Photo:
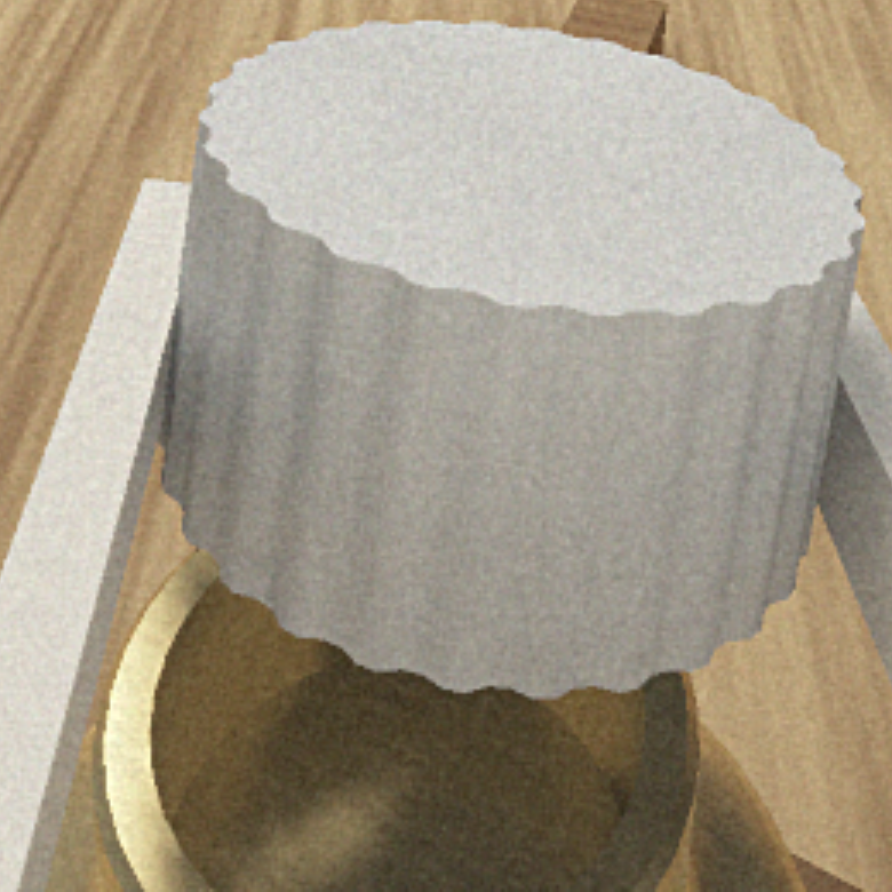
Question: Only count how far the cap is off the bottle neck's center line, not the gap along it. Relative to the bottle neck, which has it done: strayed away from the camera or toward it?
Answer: away

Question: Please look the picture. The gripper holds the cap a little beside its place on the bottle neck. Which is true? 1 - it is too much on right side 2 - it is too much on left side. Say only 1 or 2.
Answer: 1

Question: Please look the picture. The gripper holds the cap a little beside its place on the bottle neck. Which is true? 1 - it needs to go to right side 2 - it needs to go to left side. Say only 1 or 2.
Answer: 2

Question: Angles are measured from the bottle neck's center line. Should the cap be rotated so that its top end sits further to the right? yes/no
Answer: no

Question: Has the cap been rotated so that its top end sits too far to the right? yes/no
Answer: yes

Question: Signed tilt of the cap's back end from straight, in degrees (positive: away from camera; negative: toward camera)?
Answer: +10°

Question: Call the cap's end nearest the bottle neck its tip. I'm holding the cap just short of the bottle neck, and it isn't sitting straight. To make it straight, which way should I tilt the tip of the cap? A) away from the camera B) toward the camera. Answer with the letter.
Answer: A

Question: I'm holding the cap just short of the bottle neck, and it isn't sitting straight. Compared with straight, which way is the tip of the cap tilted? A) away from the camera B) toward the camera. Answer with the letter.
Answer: B
